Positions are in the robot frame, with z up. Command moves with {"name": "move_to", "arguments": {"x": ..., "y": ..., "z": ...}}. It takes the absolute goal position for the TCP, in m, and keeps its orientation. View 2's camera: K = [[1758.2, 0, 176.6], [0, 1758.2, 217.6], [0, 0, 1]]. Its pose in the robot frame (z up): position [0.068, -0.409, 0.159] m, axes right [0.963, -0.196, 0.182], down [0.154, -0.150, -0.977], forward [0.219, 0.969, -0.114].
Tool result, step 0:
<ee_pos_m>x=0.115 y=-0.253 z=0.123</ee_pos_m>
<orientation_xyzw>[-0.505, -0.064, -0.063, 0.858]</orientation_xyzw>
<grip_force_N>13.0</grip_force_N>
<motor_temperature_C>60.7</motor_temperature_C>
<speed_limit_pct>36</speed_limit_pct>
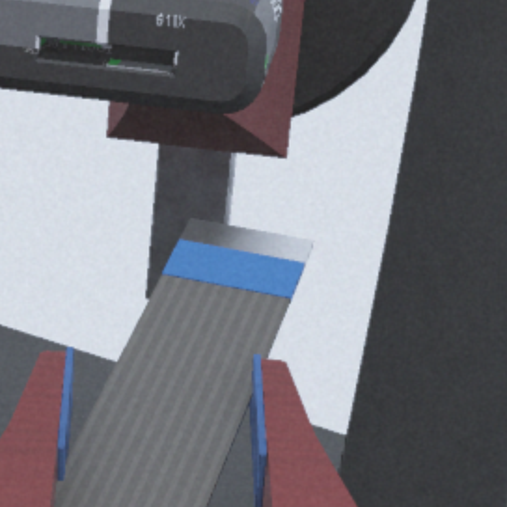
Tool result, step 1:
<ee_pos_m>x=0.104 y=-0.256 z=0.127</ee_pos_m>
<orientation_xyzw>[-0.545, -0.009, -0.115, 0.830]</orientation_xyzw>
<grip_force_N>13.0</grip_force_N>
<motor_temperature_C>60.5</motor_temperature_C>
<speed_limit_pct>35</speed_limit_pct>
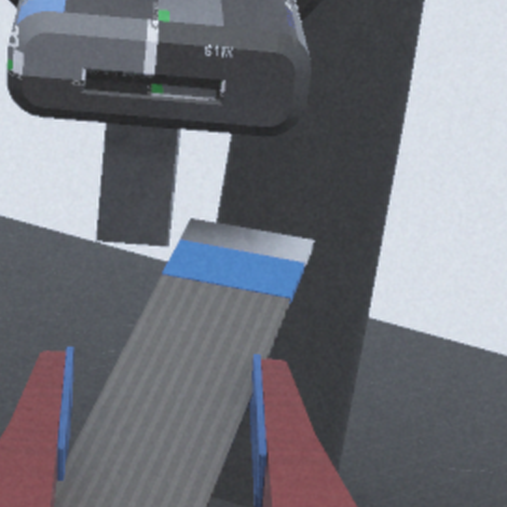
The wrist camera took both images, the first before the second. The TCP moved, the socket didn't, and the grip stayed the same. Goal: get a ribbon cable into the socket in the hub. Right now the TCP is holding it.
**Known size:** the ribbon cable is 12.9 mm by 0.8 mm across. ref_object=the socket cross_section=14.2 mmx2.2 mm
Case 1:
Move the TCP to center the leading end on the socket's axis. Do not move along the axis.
{"name": "move_to", "arguments": {"x": 0.092, "y": -0.257, "z": 0.137}}
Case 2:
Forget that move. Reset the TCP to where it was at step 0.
{"name": "move_to", "arguments": {"x": 0.115, "y": -0.253, "z": 0.123}}
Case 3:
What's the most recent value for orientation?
[-0.545, -0.009, -0.115, 0.830]
